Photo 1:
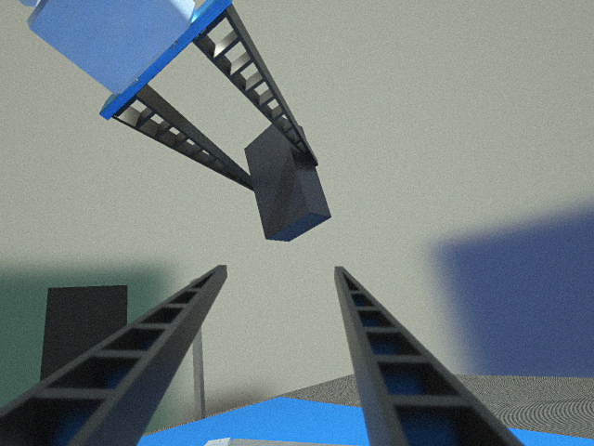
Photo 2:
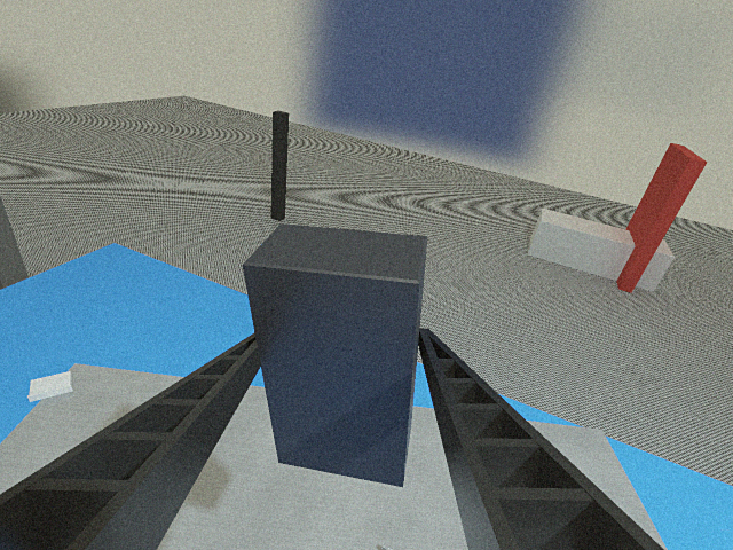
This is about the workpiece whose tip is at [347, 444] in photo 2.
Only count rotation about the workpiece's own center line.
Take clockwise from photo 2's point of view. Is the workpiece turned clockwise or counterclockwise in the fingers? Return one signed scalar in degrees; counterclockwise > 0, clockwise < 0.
-11
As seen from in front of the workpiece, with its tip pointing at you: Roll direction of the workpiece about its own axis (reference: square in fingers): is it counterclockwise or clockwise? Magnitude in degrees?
Counterclockwise, 11°
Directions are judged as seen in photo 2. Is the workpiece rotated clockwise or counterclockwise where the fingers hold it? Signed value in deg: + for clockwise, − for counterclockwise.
+11
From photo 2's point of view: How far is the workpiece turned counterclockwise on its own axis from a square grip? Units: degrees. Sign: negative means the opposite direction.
-11
